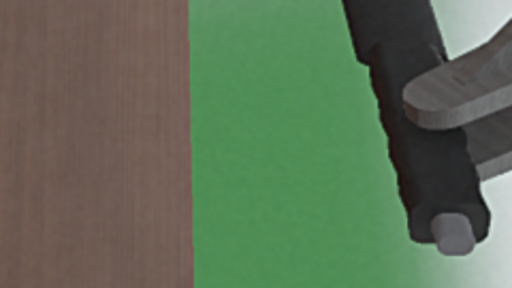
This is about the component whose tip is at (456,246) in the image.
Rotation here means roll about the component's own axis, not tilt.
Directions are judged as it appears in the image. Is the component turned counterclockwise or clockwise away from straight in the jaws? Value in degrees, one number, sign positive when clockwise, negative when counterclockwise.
14
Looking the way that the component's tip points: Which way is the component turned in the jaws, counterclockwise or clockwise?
Counterclockwise
